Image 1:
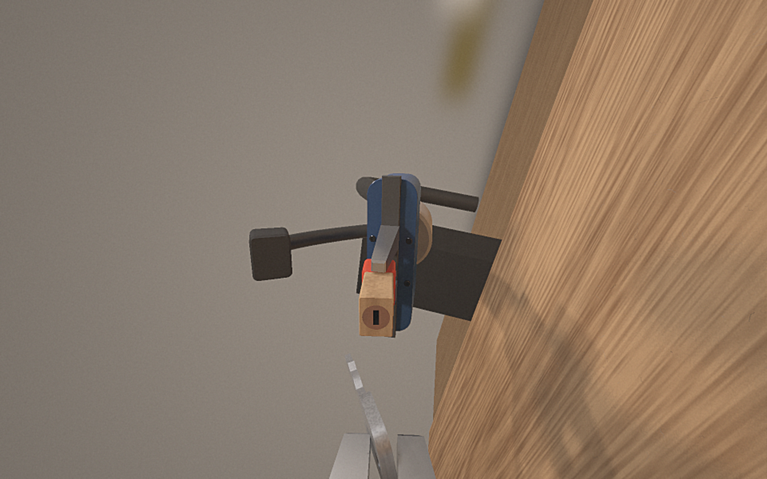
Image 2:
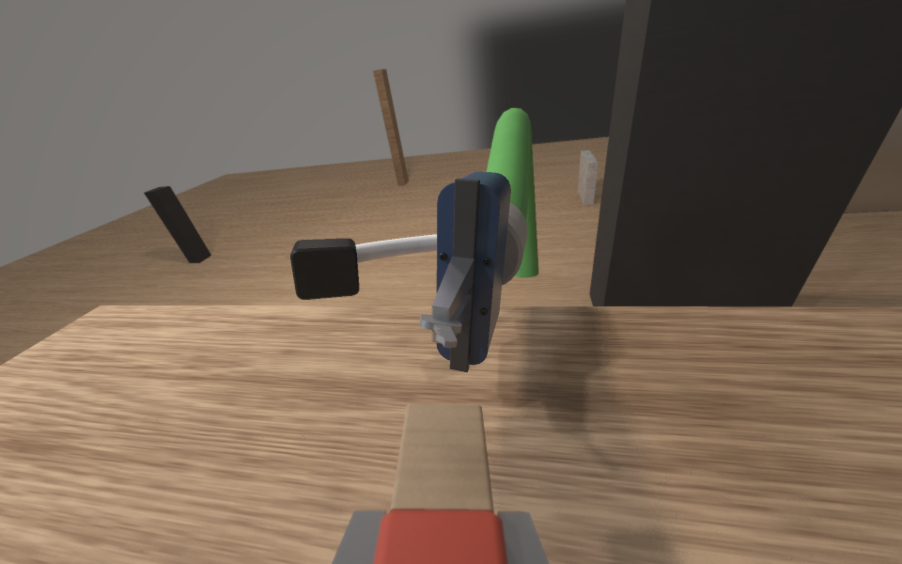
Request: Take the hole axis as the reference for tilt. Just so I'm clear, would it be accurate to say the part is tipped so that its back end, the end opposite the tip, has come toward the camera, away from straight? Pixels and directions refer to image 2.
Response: No

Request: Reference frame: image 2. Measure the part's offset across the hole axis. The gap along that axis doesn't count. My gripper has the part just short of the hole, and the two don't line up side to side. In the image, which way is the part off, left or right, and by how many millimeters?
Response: Right, 0.8 mm

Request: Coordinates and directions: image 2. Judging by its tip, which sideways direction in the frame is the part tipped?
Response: Right

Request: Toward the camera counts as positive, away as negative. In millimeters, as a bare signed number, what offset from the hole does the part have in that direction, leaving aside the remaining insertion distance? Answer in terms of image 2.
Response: 9.9

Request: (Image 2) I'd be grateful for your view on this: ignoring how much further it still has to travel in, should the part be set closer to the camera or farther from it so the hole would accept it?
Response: farther

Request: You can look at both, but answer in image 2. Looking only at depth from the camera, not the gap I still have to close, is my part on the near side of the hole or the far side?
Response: It's on the near side.
